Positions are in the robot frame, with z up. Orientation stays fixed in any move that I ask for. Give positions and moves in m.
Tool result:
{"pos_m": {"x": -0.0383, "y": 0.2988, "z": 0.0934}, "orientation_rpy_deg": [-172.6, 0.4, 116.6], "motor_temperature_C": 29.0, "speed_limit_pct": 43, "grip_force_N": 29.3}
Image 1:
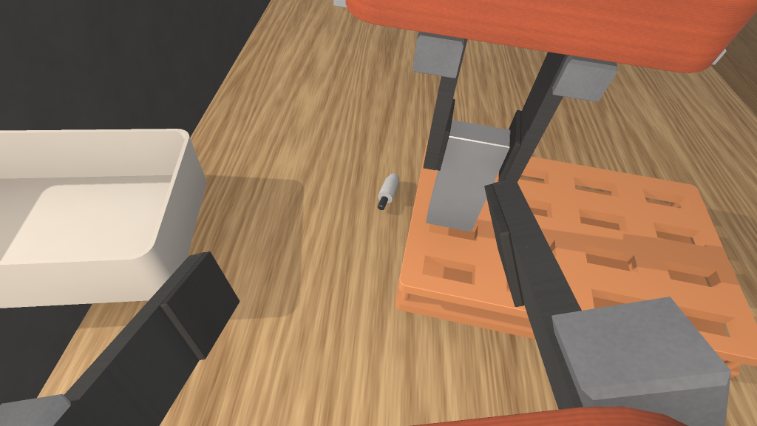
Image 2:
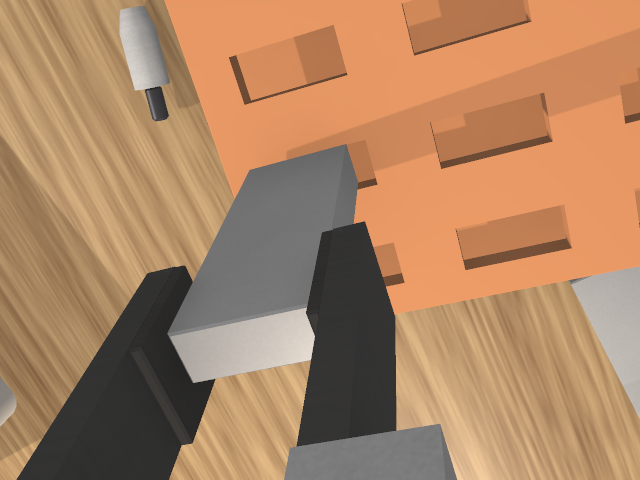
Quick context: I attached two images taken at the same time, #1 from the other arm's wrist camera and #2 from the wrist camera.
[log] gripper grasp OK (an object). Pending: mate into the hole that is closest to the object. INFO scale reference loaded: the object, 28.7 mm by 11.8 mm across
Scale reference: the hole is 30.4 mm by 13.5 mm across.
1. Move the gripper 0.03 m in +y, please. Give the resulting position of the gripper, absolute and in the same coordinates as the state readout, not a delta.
{"x": -0.0383, "y": 0.3288, "z": 0.0934}

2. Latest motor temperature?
29.0 C
